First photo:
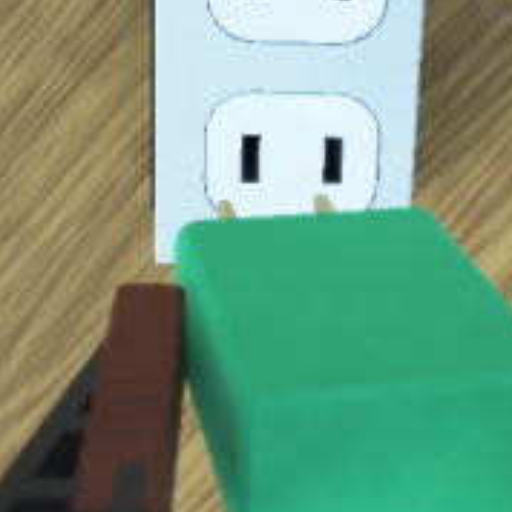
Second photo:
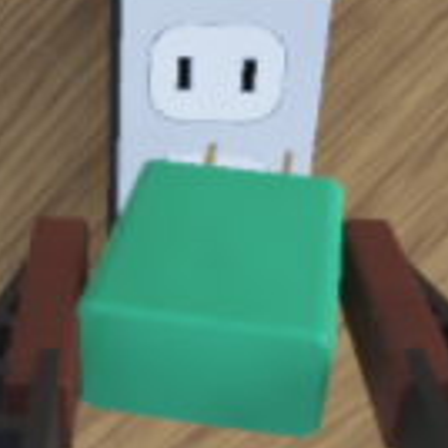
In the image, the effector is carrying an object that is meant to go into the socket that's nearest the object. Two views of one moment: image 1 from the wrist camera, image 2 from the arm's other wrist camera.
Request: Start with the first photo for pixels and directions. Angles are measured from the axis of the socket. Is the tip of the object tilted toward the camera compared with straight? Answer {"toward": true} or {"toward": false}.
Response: {"toward": true}

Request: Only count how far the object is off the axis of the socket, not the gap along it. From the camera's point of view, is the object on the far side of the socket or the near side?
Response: The near side

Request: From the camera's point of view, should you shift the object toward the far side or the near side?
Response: The far side

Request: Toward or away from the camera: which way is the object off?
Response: Toward the camera

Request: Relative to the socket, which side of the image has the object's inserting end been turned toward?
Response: Left

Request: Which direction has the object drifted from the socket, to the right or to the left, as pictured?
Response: It has drifted to the left.

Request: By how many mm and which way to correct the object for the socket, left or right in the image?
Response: 3.6 mm right

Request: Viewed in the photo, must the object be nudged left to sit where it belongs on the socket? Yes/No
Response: No
